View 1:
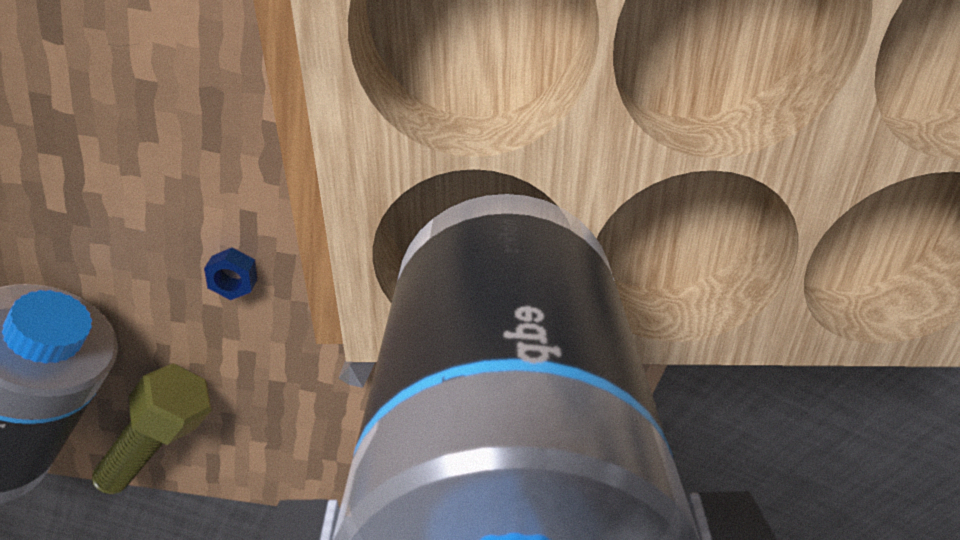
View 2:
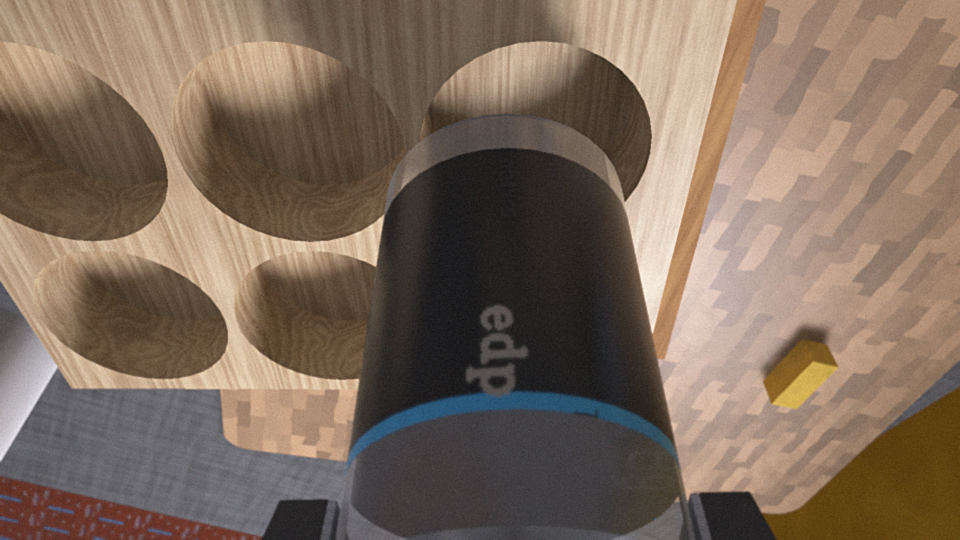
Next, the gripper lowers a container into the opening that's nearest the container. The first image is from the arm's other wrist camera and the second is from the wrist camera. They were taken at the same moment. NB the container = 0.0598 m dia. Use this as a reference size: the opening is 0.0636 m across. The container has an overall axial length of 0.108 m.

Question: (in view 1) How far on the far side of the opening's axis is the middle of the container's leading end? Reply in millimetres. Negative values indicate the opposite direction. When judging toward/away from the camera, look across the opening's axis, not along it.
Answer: -3.8
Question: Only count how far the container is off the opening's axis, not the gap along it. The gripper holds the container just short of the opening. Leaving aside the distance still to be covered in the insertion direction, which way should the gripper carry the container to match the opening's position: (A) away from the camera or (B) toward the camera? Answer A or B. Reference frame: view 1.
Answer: A
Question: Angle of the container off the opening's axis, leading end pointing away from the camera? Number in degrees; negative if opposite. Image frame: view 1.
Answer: 6
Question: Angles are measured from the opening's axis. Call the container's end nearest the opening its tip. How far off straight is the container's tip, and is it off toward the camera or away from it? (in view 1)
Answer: 6°, away from the camera
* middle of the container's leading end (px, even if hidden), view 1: (504,289)
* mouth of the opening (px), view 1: (474,262)
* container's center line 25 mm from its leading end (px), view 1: (506,340)
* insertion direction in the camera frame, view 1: [0.01, -0.56, 0.83]
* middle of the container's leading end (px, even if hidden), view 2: (503,207)
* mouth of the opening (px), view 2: (534,153)
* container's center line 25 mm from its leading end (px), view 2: (505,280)
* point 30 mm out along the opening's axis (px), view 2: (541,220)
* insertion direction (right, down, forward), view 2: [0.01, -0.67, 0.74]
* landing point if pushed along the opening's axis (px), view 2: (502,165)
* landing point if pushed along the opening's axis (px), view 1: (503,252)
